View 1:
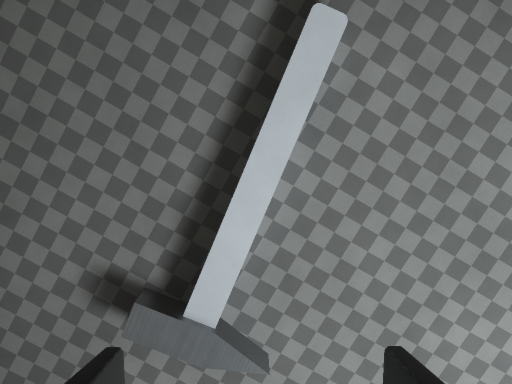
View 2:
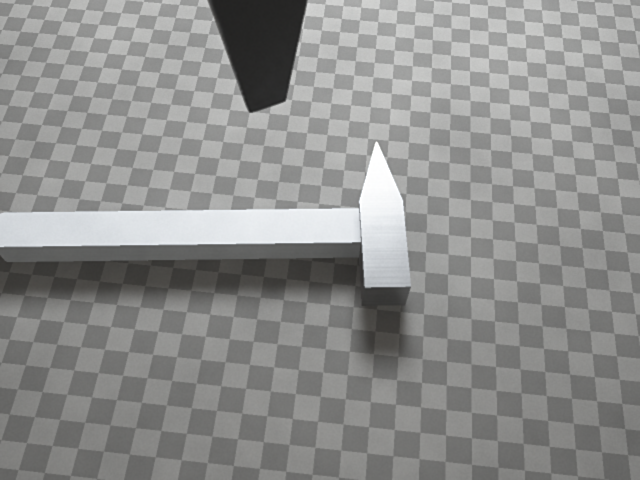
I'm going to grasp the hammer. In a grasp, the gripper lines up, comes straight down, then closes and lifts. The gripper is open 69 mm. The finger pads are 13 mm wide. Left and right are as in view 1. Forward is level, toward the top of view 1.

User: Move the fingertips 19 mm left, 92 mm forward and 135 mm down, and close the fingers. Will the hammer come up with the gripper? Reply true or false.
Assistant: false

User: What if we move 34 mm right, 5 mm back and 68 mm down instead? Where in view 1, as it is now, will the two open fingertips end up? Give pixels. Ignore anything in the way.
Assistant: (252, 288) and (410, 287)
